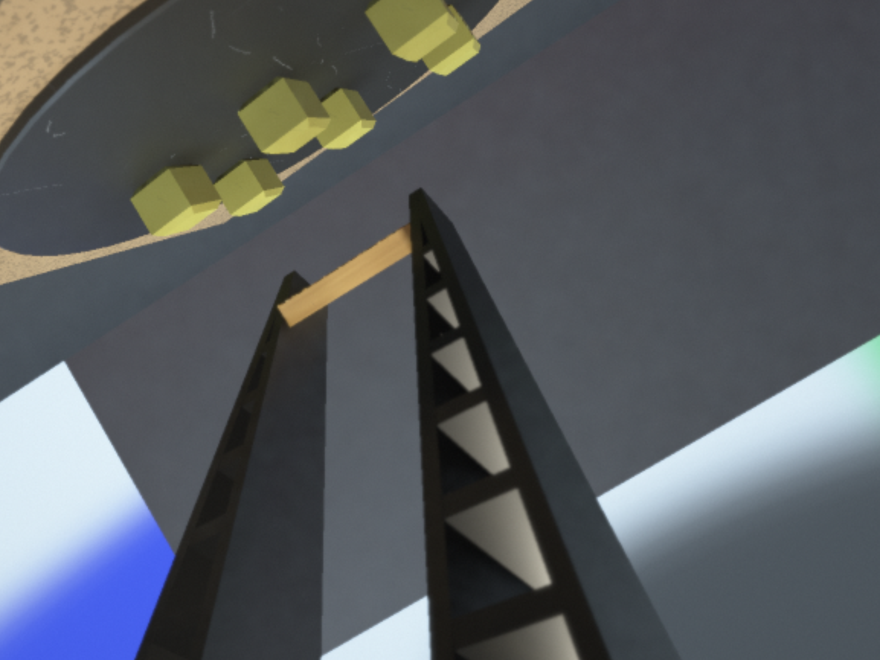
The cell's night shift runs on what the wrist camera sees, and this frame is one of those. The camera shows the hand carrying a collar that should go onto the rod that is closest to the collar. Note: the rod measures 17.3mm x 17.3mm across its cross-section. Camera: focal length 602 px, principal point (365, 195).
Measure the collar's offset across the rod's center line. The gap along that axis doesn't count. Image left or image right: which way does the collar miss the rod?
Image left
